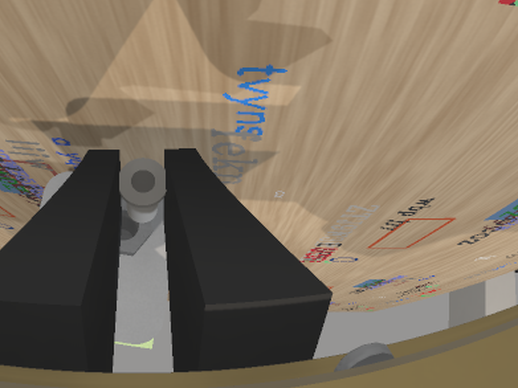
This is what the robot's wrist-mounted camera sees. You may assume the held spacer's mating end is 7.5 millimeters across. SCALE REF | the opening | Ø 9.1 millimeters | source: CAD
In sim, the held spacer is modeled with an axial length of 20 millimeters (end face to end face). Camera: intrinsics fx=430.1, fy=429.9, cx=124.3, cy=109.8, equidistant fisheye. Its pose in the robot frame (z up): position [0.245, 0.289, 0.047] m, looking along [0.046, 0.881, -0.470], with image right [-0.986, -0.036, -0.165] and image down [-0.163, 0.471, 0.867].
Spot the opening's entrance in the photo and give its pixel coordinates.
(123, 225)
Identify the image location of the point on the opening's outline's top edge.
(123, 210)
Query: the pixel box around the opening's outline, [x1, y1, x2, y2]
[107, 210, 138, 240]
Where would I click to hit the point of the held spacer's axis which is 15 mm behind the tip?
(142, 189)
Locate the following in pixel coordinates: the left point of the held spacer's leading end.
(126, 208)
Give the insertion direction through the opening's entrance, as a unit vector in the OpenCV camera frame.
[-0.04, 0.47, 0.88]
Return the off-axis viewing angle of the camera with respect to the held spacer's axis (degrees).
15.4
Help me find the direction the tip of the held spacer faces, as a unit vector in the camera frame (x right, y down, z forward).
[0.03, 0.48, 0.88]
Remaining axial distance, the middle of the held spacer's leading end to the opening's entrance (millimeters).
Hard to tell from nearly end-on: probably 8 to 22 mm. A side view would help.
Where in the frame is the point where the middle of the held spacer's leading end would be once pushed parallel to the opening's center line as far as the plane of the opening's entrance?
(137, 226)
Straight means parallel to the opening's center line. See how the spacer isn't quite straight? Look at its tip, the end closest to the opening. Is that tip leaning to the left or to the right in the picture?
Right
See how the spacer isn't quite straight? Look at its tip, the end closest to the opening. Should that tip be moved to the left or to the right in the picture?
Left
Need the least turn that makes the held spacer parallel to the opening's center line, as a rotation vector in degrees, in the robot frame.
[0, 0, -4]
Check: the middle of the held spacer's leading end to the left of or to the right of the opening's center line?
Right
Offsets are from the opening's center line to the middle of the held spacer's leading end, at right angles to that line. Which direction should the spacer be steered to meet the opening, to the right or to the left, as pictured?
It should be steered to the left.
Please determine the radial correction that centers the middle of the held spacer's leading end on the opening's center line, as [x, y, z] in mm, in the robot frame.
[4.0, 0.0, 0.4]
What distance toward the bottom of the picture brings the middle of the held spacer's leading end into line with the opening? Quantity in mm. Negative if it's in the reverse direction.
-0.3
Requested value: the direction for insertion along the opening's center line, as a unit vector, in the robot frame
[0.00, 1.00, 0.00]
